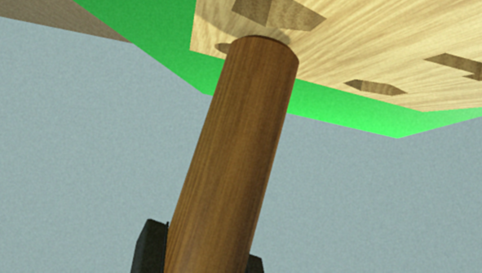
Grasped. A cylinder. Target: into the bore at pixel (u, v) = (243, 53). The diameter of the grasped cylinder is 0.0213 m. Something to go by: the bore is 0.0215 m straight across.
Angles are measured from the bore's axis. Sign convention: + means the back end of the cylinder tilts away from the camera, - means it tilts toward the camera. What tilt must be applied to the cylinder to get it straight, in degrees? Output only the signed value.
+12
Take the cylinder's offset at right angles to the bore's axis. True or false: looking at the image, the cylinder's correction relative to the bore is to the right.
False
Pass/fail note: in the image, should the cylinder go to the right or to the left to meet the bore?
To the left
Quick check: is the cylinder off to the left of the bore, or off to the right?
It's off to the right.
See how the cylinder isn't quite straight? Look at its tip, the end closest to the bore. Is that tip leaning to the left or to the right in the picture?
Right
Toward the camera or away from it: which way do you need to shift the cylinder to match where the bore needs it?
Away
